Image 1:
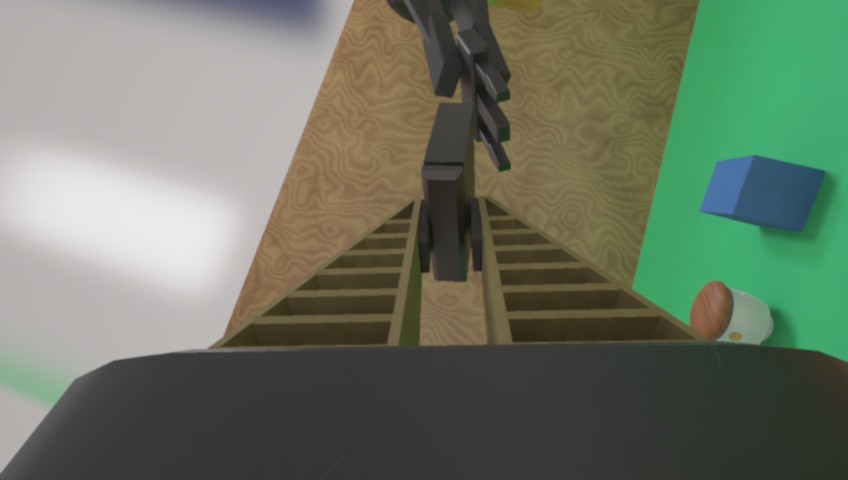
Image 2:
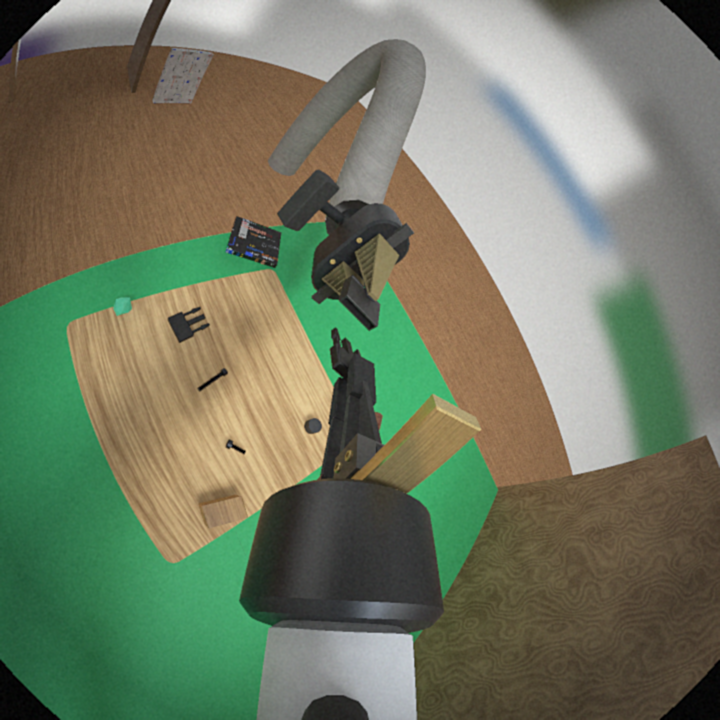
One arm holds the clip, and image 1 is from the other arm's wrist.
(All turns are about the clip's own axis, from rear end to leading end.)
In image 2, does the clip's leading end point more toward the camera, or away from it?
away

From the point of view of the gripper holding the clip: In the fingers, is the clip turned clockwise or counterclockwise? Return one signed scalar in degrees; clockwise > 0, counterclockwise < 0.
21
